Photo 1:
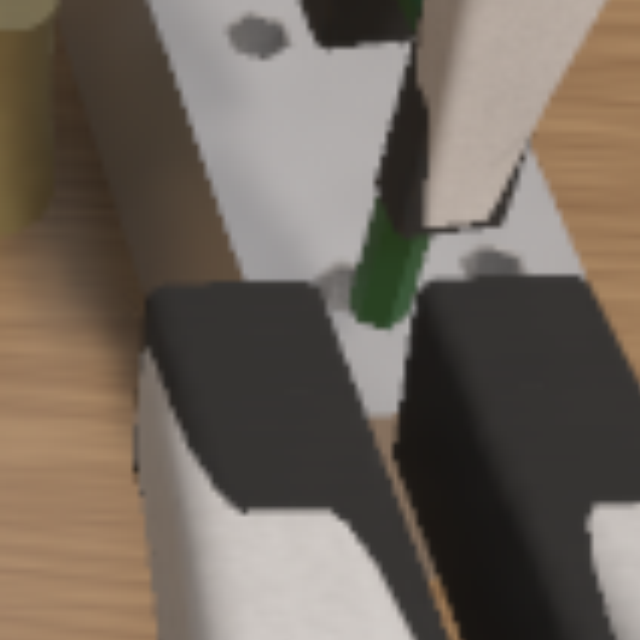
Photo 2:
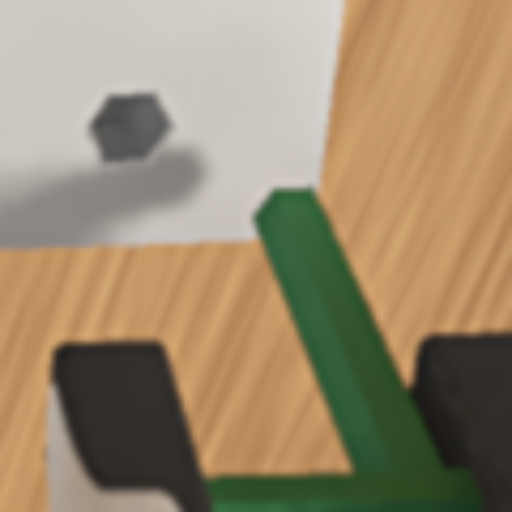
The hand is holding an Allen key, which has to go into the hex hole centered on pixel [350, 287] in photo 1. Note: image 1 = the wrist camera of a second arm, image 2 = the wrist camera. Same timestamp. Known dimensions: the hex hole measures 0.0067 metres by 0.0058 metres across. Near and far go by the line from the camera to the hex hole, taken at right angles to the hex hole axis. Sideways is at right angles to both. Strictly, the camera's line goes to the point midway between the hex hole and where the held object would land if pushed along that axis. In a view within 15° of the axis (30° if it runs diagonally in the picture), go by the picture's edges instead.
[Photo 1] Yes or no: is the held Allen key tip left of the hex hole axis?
no
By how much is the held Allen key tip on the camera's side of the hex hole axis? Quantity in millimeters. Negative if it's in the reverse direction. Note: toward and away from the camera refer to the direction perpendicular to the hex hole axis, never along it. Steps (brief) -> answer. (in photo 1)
Photo 1: tip at [377, 310], hex hole at [350, 287]
Photo 2: tip at [288, 214], hex hole at [129, 130]
Let g be the gap along the axis, d the offset away from photo 1's camera, and s the offset to the right in photo 1
s ≈ 3.1 mm
In photo 1 it looks -1.4 mm out along the axis: 0.63 g + 0.78 d - 0.01 s = -1.4
In photo 2 it looks 10.5 mm out along the axis: 0.49 g - 0.71 d - 0.51 s = 10.5
Solving: g = 10.2 mm, d = -10.0 mm
Answer: 10.0
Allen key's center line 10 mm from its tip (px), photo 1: [396, 243]
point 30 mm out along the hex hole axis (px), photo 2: [215, 334]
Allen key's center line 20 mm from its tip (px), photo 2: [351, 359]
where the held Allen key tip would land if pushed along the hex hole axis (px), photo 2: [255, 151]
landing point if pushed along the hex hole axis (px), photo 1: [357, 371]
